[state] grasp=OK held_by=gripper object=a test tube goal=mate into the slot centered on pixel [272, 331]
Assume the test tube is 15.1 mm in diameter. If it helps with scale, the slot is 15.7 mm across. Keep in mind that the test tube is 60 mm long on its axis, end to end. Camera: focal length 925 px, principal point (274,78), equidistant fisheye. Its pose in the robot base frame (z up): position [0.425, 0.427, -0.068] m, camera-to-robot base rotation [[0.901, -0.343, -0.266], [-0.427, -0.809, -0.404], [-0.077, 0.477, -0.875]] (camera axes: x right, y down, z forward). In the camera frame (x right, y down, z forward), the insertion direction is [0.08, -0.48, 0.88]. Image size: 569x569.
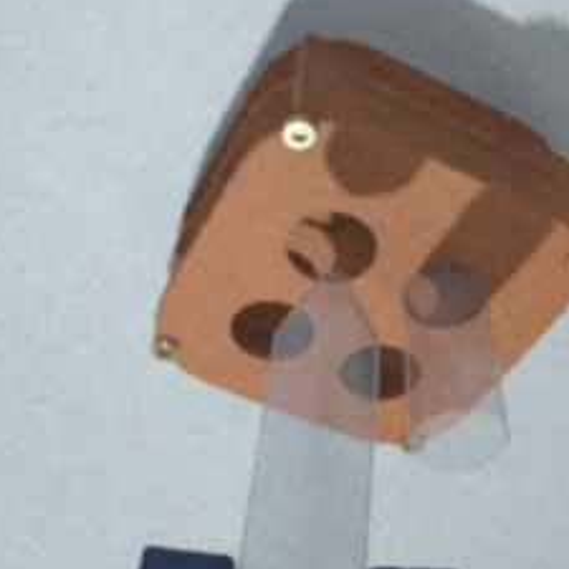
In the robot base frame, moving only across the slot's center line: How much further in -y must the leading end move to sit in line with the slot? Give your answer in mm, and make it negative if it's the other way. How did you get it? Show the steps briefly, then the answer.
Move right ≈ -9.4 mm, along [0.88, -0.47, 0.00]
Move away from the camera ≈ 26.3 mm, along [-0.47, -0.88, 0.00]
y: -9.4 × -0.47 + 26.3 × -0.88 = -18.7 mm
So: 18.7

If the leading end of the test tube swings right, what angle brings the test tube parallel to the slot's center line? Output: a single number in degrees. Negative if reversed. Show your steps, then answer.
Leading end at (333,278)
30 mm back along its center line: (316,438)
If it were straight, that would be at (326,428)
The difference has a component of 8.8 px left
At about 7.75 px/mm, that's 8.8 / 7.75 = 1.1 mm
Its rear end leans asin(1.1 / 30) = 2° that way, so its leading end points right
So: -2

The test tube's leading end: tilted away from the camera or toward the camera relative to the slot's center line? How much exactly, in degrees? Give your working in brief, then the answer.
If it were straight, the test tube would be seen about 41° from end-on
It's seen about 45° from end-on
Its rear end leans 45 - 41 = 4° away from the camera, so its leading end points toward the camera
So: Toward, 4 deg

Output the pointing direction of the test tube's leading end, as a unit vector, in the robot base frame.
[0.07, 0.05, -1.00]

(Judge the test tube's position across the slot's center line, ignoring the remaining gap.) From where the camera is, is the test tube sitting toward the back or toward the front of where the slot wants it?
front

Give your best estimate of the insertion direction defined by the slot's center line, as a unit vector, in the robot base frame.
[0.00, 0.00, -1.00]

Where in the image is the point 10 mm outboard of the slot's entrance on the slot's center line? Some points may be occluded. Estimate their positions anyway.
(267,371)

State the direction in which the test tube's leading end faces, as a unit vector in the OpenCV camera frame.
[0.12, -0.54, 0.83]

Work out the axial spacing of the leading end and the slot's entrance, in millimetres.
14.0 mm

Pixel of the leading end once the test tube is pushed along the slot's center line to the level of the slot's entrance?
(335,222)

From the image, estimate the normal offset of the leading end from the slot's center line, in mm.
27.9 mm
